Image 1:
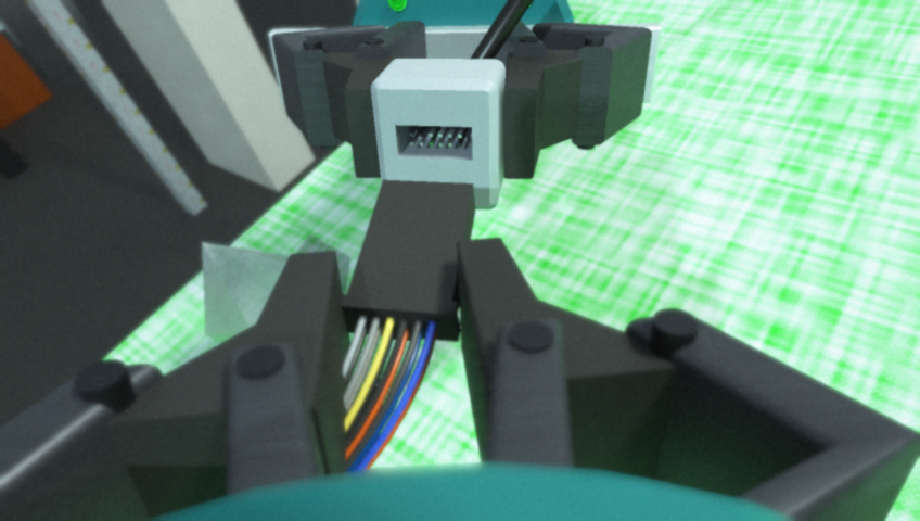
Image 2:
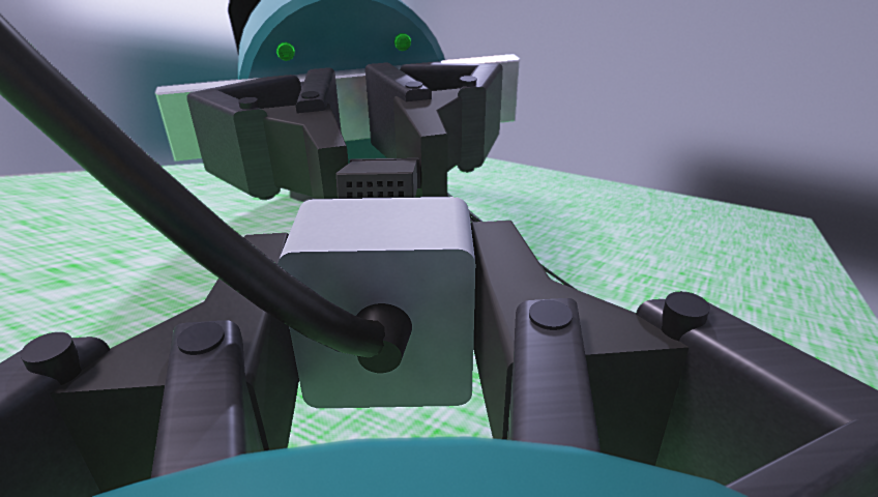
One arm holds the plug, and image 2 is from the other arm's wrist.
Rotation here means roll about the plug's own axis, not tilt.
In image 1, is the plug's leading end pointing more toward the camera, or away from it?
away
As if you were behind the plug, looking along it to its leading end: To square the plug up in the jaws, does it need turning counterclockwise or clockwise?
clockwise
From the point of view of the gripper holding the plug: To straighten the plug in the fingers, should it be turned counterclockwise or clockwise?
clockwise
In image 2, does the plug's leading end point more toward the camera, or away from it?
toward
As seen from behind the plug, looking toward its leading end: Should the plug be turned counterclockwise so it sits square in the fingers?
no
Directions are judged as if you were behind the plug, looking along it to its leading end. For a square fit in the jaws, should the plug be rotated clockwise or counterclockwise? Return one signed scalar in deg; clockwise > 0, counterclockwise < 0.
5
